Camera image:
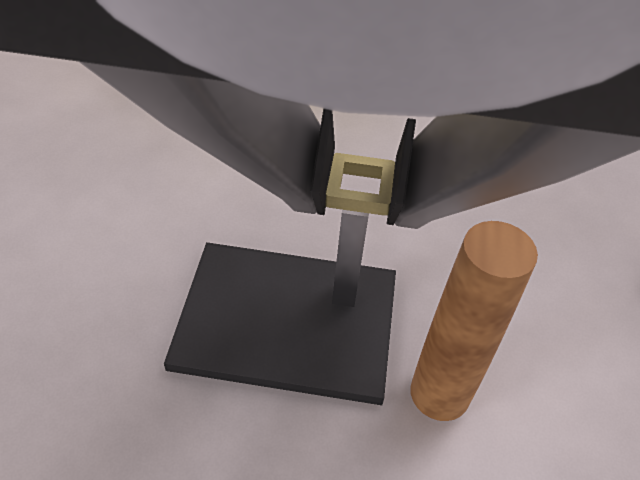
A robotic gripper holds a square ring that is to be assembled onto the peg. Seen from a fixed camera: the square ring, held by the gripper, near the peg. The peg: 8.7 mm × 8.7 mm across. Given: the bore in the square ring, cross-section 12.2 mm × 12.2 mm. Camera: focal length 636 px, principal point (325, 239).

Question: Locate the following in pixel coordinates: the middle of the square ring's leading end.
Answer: (359, 189)
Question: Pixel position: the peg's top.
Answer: (356, 205)
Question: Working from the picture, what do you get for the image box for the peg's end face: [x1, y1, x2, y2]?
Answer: [341, 193, 371, 216]
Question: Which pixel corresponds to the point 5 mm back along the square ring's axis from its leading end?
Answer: (361, 178)
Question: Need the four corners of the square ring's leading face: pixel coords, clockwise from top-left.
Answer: (333, 164), (392, 172), (388, 216), (324, 207)
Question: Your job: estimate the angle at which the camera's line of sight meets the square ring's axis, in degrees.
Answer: 45
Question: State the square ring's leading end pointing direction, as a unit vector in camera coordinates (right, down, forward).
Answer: [-0.05, 0.64, 0.76]
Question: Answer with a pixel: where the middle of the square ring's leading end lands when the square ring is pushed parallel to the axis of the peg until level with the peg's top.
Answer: (357, 208)
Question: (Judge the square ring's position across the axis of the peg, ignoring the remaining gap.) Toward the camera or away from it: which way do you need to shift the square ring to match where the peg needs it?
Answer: Away
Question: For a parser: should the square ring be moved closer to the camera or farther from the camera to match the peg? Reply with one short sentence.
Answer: It should be moved farther from the camera.
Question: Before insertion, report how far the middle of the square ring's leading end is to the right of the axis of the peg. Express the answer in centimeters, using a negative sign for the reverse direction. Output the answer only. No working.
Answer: 0.0
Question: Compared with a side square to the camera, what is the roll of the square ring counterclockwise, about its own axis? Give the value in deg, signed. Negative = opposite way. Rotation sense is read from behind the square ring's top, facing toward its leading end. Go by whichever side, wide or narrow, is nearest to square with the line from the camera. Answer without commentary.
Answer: -1
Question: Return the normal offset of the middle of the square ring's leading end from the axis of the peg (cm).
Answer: 0.2
